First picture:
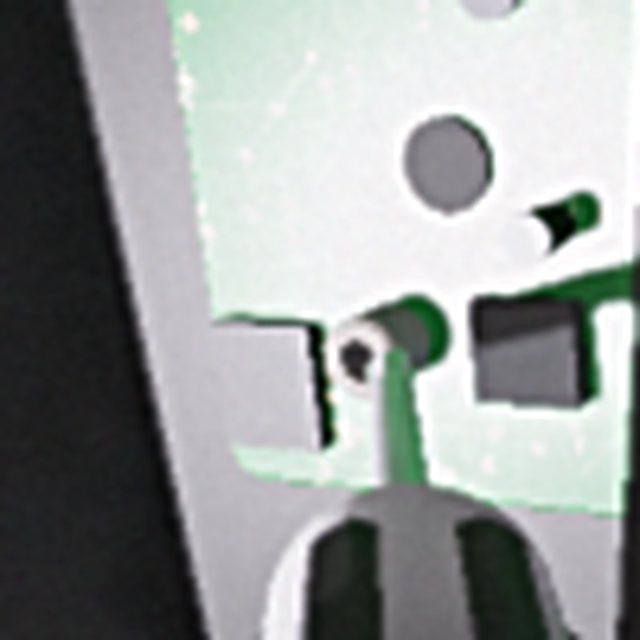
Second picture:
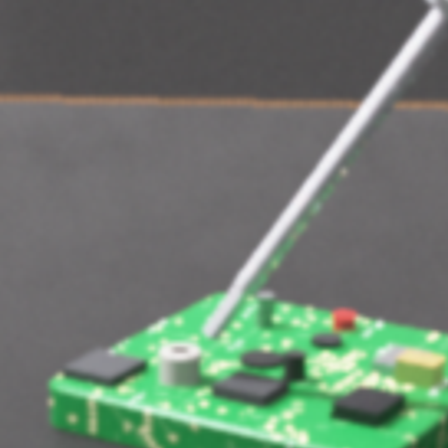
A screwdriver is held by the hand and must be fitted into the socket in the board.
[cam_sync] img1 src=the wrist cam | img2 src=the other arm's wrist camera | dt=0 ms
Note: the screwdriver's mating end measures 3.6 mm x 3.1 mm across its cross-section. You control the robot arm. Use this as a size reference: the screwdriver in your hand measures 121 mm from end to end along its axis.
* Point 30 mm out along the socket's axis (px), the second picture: [183, 164]
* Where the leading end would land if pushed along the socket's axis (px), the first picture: [413, 356]
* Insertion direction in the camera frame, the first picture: [0.51, -0.39, 0.77]
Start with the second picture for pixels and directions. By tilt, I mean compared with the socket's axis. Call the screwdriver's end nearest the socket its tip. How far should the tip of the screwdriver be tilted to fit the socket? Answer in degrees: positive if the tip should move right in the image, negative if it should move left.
+30.9°
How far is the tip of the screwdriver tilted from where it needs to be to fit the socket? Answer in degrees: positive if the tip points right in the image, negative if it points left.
-30.9°
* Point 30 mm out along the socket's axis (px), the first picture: [128, 487]
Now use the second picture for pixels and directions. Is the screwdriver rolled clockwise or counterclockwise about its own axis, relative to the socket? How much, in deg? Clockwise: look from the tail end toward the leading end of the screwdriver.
Hard to tell from this view: somewhere between 2.0° counterclockwise and 37.0° counterclockwise. A closer look or another angle would help.
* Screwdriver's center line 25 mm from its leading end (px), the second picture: [298, 215]
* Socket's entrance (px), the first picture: [358, 361]
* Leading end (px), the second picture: [211, 334]
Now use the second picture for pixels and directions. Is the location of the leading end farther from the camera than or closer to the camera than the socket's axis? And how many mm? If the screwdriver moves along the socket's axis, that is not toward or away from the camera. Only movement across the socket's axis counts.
2.0 mm closer
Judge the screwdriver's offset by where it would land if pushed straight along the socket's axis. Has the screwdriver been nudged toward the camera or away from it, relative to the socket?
Toward it
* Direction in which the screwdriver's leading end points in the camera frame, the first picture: [-0.04, -0.31, 0.95]
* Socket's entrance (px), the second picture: [180, 349]
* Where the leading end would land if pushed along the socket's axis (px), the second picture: [210, 354]
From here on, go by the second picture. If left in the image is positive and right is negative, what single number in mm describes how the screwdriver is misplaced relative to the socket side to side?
-4.9 mm
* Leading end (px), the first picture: [391, 368]
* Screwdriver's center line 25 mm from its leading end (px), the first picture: [397, 441]
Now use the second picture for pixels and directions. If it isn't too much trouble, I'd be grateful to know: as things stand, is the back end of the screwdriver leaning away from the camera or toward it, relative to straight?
Toward
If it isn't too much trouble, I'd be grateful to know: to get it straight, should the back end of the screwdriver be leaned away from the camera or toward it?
Away
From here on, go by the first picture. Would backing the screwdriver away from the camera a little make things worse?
No
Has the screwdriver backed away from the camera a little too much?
No
